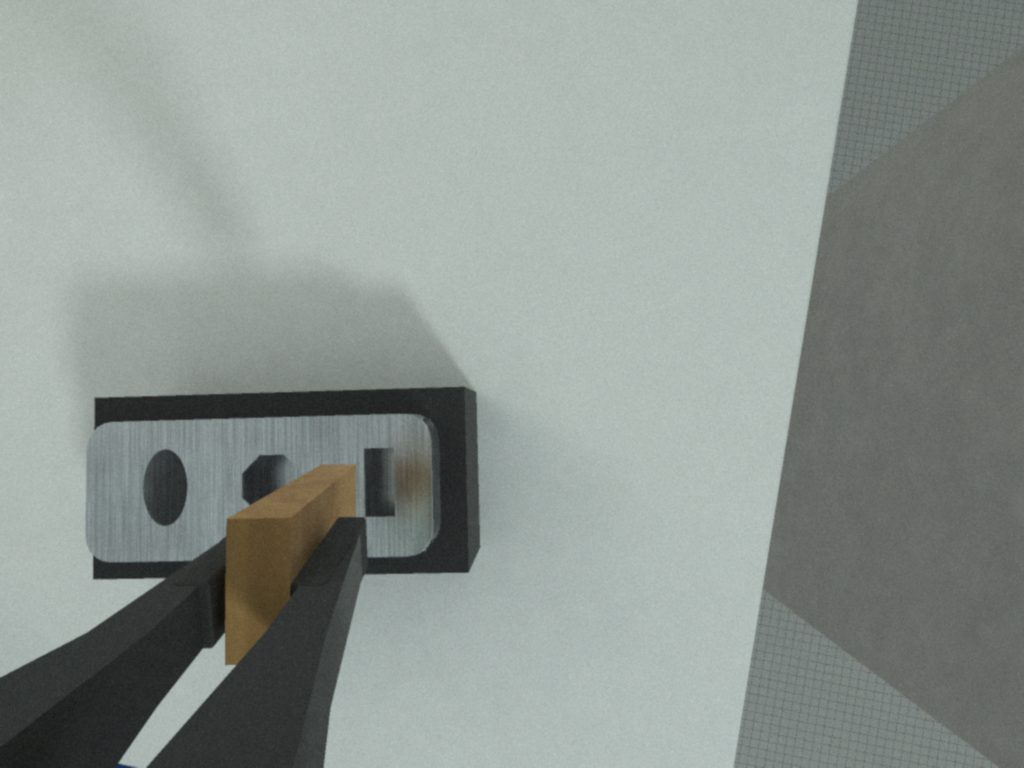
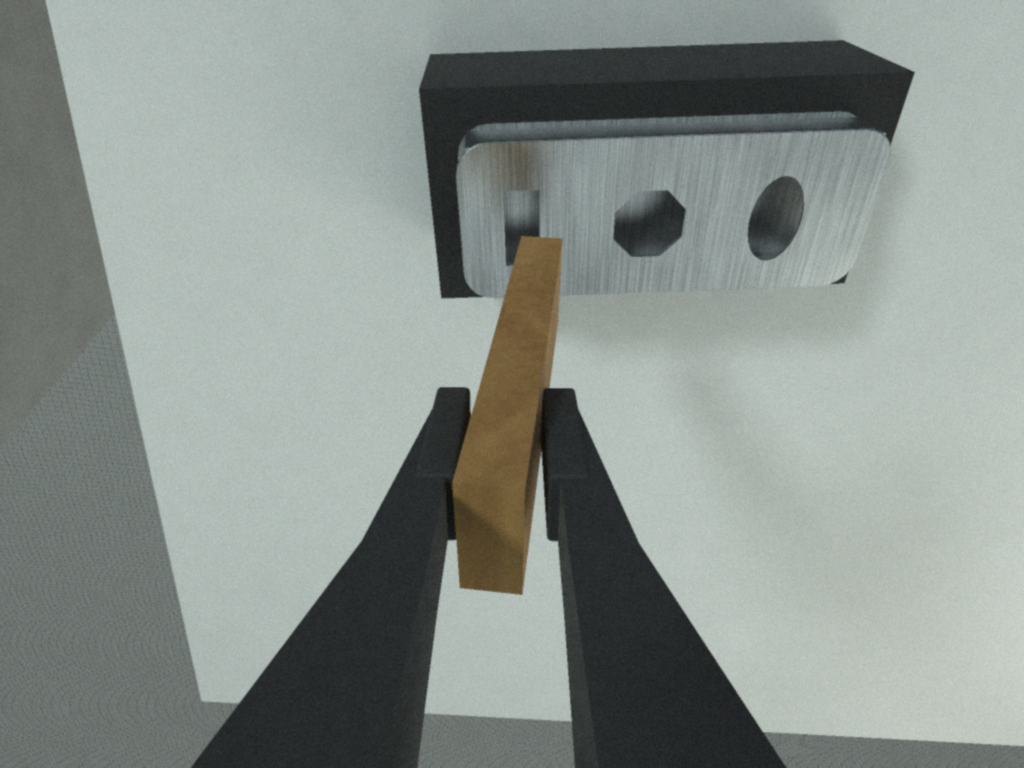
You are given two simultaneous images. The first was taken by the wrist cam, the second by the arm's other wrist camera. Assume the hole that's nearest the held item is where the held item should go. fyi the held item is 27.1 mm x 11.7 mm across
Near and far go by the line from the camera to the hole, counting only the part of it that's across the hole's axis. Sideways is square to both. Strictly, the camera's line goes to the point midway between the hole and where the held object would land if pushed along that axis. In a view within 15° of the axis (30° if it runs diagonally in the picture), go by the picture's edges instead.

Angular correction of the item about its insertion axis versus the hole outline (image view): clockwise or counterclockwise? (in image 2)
counterclockwise
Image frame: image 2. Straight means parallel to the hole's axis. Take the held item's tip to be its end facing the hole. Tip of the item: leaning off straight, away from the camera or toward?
Away
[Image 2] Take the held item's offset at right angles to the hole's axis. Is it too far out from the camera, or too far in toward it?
Too far in toward the camera, 2.9 mm.
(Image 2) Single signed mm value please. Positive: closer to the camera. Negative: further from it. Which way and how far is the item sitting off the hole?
2.9
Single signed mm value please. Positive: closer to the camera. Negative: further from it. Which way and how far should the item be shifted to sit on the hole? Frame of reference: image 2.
-2.9
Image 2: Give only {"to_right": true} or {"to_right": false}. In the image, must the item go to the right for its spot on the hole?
{"to_right": false}
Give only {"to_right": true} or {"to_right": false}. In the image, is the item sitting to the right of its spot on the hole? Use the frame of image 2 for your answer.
{"to_right": true}
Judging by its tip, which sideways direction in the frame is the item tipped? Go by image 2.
Right
